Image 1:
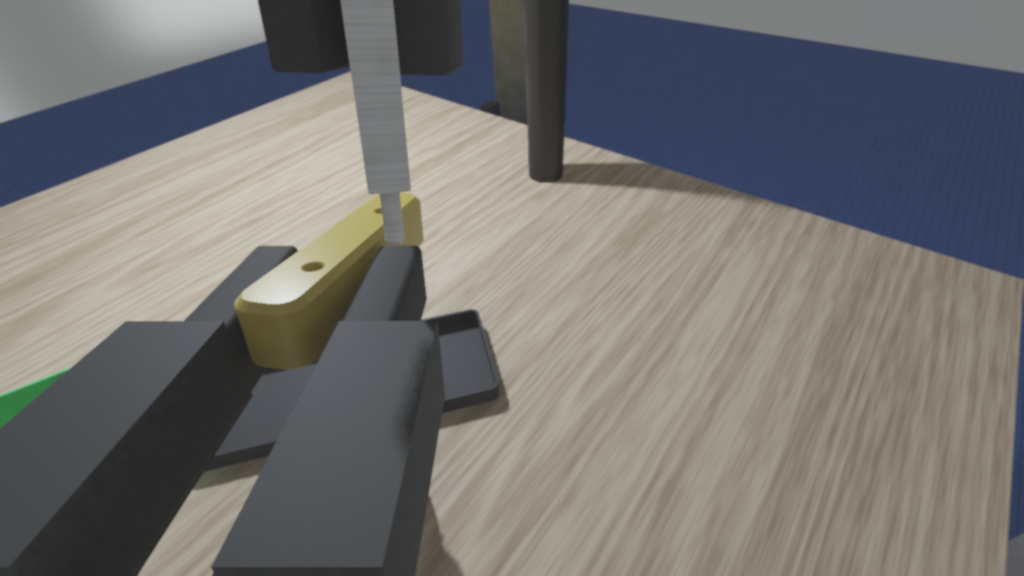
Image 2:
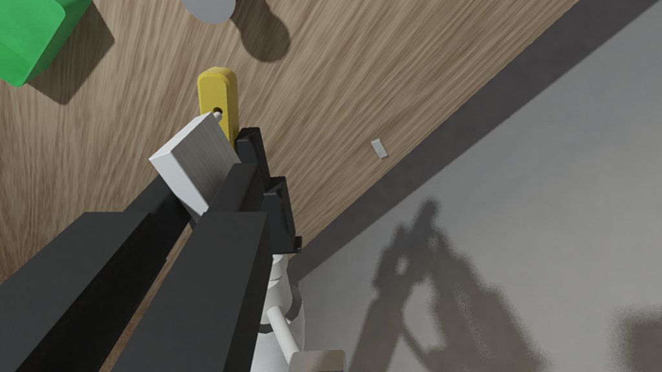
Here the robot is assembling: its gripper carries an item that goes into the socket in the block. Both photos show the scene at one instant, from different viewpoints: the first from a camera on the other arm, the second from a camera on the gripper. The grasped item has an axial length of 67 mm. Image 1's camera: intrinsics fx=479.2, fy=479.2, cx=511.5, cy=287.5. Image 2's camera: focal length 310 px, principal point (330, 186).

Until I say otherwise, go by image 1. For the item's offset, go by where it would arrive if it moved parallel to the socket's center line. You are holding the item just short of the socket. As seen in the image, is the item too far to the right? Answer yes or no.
Yes
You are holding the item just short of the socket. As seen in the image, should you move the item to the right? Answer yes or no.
No
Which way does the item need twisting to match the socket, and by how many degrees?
Clockwise, 27°
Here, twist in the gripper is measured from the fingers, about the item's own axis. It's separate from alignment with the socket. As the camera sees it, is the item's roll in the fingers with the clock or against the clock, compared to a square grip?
against the clock
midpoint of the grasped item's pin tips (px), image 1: (390, 212)
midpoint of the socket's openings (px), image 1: (352, 235)
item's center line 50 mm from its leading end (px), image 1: (367, 27)
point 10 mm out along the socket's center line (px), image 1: (347, 204)
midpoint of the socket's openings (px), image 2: (220, 146)
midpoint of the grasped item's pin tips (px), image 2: (237, 149)
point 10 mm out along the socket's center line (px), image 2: (215, 152)
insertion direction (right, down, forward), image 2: [-0.01, -0.51, 0.86]
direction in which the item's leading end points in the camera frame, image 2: [-0.01, -0.51, 0.86]
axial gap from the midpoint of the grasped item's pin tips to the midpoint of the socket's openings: 7.3 mm
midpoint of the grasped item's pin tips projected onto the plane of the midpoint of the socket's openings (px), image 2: (240, 144)
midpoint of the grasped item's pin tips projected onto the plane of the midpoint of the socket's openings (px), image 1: (393, 235)
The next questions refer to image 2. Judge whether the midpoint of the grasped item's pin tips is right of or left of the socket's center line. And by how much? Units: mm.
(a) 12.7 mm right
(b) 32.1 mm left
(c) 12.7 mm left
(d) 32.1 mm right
a
